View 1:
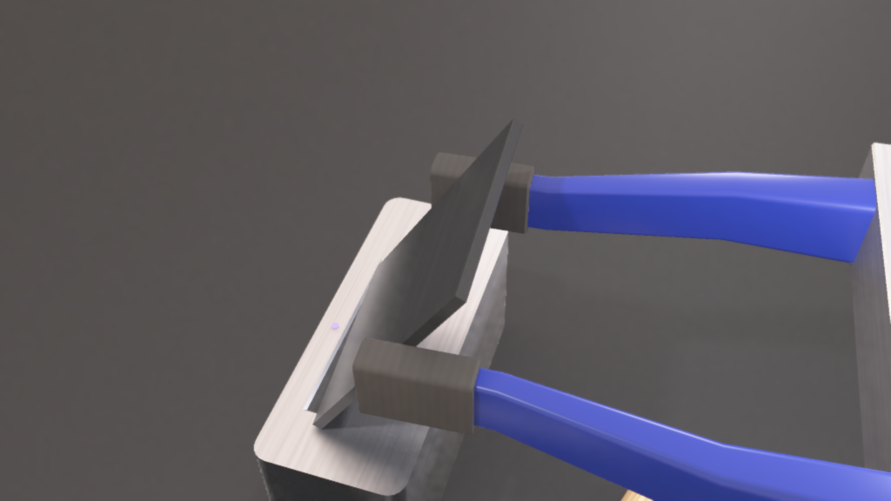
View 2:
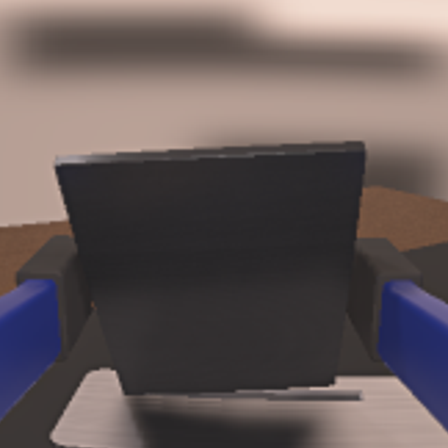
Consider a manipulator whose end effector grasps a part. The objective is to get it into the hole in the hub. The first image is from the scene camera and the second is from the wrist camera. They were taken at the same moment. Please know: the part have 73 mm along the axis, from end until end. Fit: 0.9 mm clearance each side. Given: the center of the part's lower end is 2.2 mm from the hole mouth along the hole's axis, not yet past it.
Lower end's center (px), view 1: (350,343)
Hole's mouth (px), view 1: (354,331)
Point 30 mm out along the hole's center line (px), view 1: (344,253)
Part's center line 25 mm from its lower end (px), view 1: (391,302)
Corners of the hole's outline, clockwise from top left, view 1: (382,260), (397,264), (322,412), (306,408)
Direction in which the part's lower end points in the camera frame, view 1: [-0.48, 0.47, 0.74]
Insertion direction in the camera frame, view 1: [0.02, 0.70, 0.71]
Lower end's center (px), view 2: (228,388)
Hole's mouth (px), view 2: (252,394)
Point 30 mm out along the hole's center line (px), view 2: (255,280)
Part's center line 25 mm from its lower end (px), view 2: (223,328)
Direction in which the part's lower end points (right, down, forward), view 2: [0.04, 0.75, 0.66]
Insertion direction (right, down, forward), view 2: [-0.01, 0.99, 0.17]
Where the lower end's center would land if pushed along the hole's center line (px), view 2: (228,396)
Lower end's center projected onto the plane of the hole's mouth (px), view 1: (351,348)
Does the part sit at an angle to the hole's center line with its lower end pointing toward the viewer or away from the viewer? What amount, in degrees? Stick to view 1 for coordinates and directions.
17 degrees away
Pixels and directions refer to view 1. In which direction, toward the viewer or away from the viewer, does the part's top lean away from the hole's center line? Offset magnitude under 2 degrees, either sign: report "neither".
Toward
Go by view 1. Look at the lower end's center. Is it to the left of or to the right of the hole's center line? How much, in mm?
1.6 mm left
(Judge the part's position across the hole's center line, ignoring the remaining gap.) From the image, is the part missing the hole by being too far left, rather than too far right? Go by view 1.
Yes
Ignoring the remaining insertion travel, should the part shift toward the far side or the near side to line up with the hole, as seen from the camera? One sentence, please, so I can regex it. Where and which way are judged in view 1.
It should shift toward the far side.
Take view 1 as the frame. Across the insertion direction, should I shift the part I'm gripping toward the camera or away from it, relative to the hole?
I should shift it away from the camera.
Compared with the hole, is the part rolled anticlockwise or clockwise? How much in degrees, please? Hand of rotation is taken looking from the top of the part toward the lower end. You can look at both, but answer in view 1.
4 degrees anticlockwise
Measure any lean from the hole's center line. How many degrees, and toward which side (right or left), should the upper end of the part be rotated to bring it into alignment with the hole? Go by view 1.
27° to the left
